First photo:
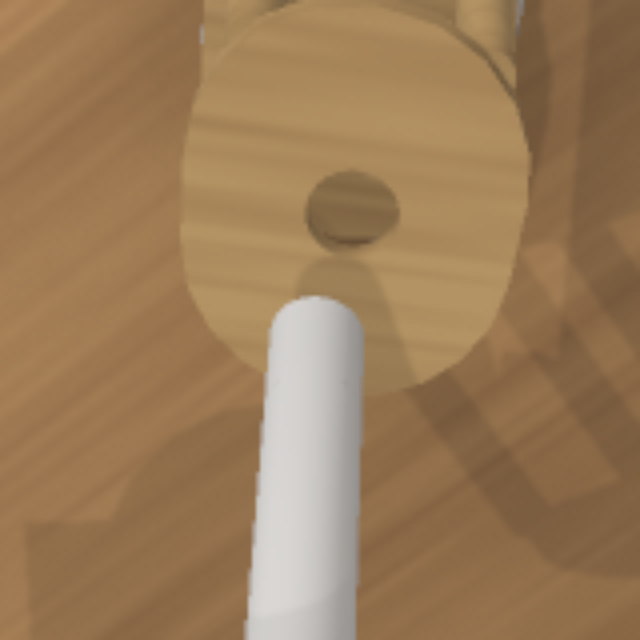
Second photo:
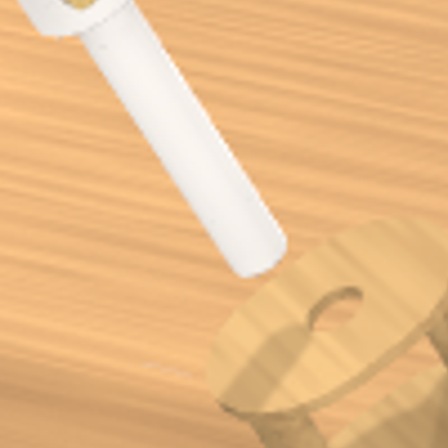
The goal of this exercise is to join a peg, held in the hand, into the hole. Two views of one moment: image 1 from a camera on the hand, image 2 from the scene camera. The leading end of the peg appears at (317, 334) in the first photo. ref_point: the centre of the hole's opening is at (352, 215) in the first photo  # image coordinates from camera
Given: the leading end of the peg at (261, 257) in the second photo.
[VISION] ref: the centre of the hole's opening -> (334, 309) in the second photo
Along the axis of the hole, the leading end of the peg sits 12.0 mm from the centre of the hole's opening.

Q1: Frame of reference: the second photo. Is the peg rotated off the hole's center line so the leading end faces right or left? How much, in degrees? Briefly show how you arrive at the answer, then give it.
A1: Leading end at (261, 257)
30 mm back along its center line: (153, 91)
If it were straight, that would be at (154, 91)
The difference has a component of 0.8 px left
At about 7.76 px/mm, that's 0.8 / 7.76 = 0.1 mm
Its back end leans asin(0.1 / 30) = 0° that way
Answer: 0°
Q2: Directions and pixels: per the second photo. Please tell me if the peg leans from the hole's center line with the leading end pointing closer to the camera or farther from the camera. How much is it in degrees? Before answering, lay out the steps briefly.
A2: Leading end at (261, 257)
30 mm back along its center line: (153, 91)
If it were straight, that would be at (154, 91)
The difference has a component of 0.3 px farther from the camera
At about 3.82 px/mm, that's 0.3 / 3.82 = 0.1 mm
Its back end leans asin(0.1 / 30) = 0° that way
Answer: 0°
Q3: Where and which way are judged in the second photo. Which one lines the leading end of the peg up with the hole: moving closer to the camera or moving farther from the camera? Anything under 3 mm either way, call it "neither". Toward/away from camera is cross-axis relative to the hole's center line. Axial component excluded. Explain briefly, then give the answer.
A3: The second photo: leading end at (261, 257), hole at (334, 309)
The first photo: leading end at (317, 334), hole at (352, 215)
Let g be the gap along the axis, d the offset away from the second photo's camera, and s the offset to the right in the second photo
s ≈ -4.4 mm
In the second photo it looks 11.1 mm out along the axis: 0.84 g + 0.54 d = 11.1
In the first photo it looks -2.8 mm across the axis (right is positive): -0.97 d + 0.22 s = -2.8
Solving: g = 12.0 mm, d = 1.9 mm
Answer: neither
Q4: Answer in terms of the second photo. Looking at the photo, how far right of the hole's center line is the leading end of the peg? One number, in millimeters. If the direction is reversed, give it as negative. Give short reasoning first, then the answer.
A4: Leading end at (261, 257), hole at (334, 309)
Gap along the axis ≈ 12.0 mm
Pushed straight in, it lands at (303, 320)
Its miss has a component of 32.7 px left
Scale that way ≈ 7.48 px/mm
Offset = 32.7 / 7.48 = 4.4 mm
Answer: -4.4
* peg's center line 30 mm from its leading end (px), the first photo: (303, 580)
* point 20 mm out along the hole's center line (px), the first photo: (348, 357)
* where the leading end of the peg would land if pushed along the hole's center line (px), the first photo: (321, 252)
